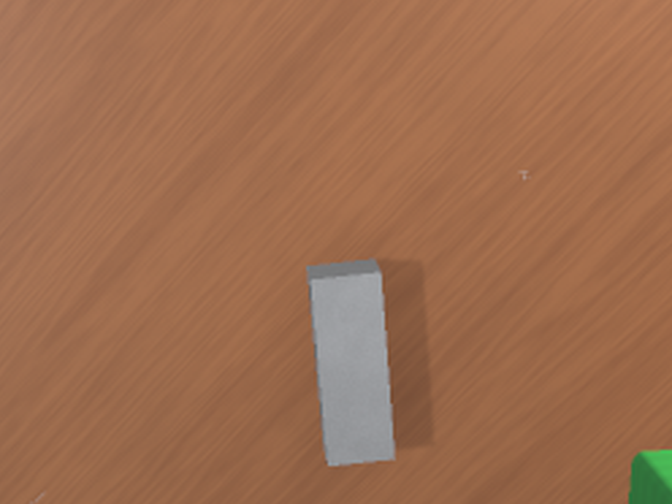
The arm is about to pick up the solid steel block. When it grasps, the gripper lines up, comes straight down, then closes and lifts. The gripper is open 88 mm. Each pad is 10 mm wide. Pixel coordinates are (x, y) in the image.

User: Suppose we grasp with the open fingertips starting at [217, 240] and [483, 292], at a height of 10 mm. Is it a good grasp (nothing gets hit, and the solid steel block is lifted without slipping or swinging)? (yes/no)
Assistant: no
